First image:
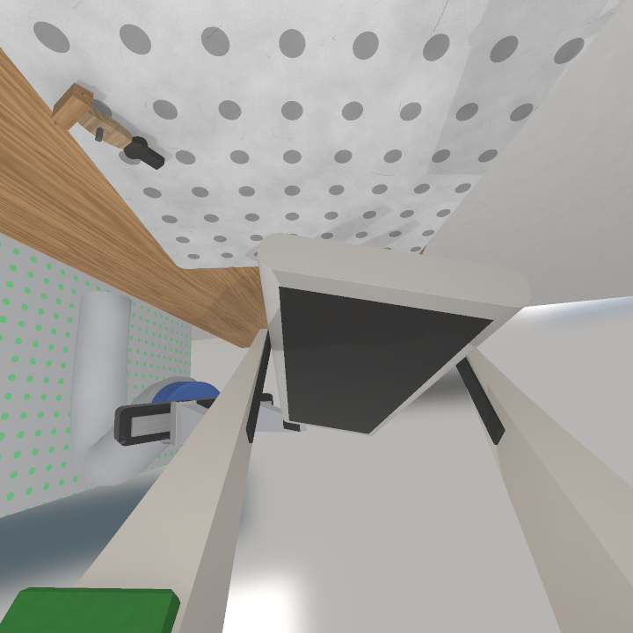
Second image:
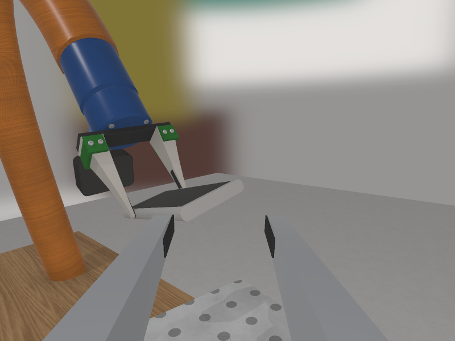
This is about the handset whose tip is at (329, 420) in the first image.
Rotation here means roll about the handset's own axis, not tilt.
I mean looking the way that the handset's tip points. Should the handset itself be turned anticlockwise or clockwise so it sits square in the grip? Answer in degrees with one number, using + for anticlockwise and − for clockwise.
8
